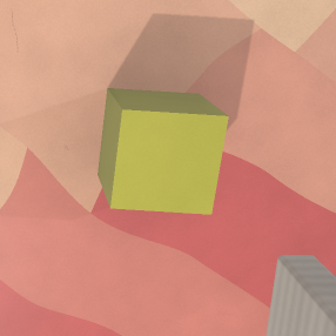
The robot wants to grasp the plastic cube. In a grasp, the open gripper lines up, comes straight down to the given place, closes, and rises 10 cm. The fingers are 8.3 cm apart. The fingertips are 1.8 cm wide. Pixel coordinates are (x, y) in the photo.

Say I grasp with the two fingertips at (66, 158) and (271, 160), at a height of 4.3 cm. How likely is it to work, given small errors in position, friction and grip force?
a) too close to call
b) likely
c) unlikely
a
